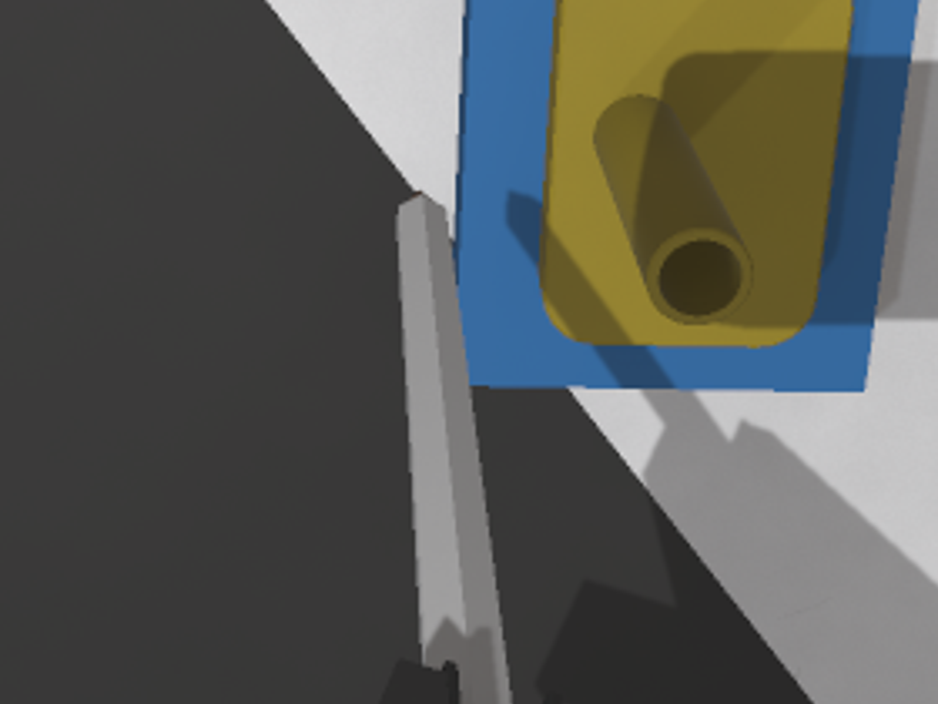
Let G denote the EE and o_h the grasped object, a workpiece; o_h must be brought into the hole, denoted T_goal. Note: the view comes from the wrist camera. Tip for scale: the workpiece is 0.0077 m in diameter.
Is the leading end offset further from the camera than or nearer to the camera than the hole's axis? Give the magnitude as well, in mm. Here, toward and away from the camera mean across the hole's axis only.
24.9 mm nearer

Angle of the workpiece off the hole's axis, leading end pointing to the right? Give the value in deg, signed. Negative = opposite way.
0

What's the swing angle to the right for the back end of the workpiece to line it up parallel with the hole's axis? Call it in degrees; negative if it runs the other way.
0
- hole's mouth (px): [700, 278]
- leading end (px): [419, 192]
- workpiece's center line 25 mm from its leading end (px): [425, 262]
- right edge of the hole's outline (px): [741, 267]
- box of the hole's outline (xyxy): [658, 240, 742, 315]
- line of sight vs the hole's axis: 27°
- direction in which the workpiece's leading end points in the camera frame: [-0.01, -0.35, 0.94]
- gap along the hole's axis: 0.2 mm
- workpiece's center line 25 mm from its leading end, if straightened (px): [424, 263]
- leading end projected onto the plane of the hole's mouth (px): [419, 192]
